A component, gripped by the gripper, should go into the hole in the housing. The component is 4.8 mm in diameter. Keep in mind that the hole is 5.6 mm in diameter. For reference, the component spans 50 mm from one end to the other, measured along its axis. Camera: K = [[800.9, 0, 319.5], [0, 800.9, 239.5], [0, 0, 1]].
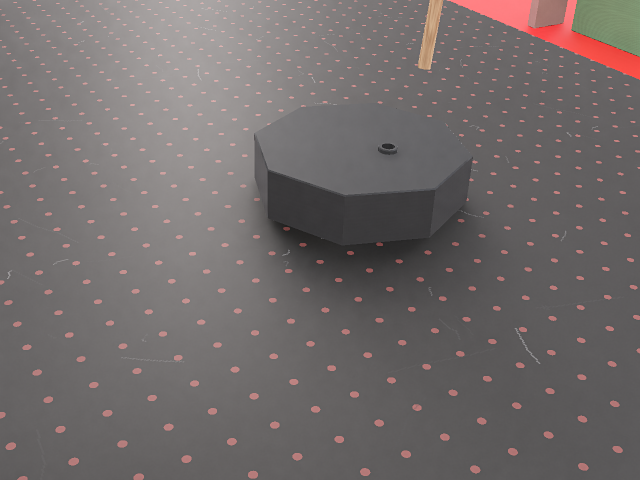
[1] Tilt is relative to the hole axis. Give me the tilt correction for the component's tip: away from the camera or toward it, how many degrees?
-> Away from the camera, 6°
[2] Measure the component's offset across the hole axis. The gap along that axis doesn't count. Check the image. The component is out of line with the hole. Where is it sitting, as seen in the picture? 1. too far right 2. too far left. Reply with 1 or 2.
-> 1
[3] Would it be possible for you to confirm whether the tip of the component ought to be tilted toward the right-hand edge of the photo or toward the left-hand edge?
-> It ought to be tilted toward the right-hand edge.
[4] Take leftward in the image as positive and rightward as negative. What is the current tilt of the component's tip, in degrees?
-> 5°
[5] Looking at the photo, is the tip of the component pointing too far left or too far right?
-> It's pointing too far left.
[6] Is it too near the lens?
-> Yes
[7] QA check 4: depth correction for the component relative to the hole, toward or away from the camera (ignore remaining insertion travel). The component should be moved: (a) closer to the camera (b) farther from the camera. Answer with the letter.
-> b
